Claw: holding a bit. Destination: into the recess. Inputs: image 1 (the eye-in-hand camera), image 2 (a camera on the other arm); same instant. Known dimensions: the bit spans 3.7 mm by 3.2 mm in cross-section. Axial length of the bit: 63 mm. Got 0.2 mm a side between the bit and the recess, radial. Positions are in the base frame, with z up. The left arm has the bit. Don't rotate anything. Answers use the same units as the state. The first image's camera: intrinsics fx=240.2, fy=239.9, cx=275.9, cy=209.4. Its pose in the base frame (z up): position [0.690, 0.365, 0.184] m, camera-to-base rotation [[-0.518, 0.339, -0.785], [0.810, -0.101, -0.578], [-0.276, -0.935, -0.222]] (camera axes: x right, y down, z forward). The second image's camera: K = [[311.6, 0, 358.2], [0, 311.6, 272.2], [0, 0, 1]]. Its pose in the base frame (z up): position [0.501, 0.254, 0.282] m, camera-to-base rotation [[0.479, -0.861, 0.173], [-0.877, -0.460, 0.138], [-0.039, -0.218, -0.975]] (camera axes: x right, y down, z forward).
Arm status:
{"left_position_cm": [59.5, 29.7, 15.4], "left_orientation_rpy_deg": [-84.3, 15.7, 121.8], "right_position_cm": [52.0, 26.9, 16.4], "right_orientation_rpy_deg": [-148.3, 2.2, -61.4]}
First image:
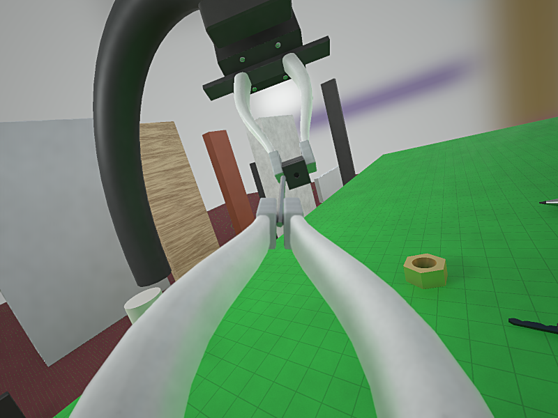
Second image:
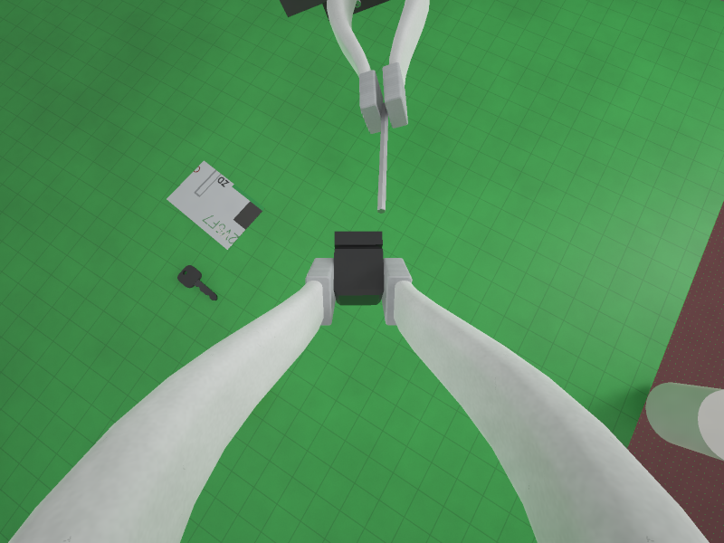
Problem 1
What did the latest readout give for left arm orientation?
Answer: [-84.3, 15.7, 121.8]
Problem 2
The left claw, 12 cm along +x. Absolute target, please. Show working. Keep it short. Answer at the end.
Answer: Now at [59.5, 29.7, 15.4]
Move by [12.0, 0.0, 0.0]
x: 59.5 + 12.0 = 71.5
y: 29.7 + 0.0 = 29.7
z: 15.4 + 0.0 = 15.4
So: [71.5, 29.7, 15.4]
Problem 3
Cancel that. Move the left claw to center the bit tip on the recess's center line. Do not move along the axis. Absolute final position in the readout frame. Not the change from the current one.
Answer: [59.0, 30.5, 15.0]
